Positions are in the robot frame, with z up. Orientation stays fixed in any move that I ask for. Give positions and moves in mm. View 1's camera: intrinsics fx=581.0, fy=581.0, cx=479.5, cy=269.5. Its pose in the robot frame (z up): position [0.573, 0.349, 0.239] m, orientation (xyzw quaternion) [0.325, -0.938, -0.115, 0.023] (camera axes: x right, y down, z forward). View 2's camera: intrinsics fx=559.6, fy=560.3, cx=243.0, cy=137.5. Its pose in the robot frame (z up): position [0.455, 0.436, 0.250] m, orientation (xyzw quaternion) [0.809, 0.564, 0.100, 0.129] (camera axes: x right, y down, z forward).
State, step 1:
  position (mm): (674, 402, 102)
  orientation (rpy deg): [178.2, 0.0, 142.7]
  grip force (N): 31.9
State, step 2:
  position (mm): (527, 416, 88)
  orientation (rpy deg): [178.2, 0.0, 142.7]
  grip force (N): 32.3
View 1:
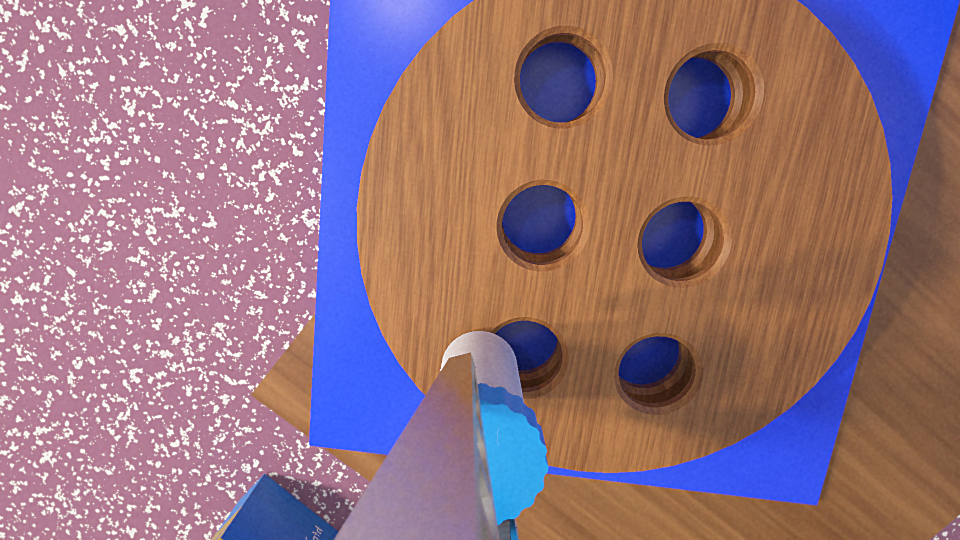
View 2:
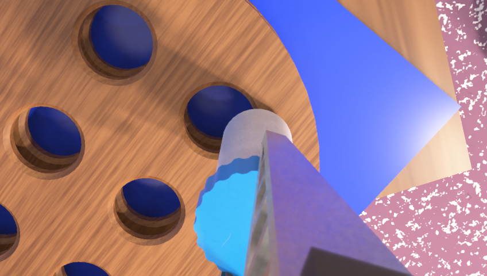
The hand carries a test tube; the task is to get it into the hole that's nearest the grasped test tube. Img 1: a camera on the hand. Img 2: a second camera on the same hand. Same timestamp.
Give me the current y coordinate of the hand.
416
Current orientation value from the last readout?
[178.2, 0.0, 142.7]
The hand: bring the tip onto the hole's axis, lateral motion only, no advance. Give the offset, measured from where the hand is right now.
(-12, -12, 0)
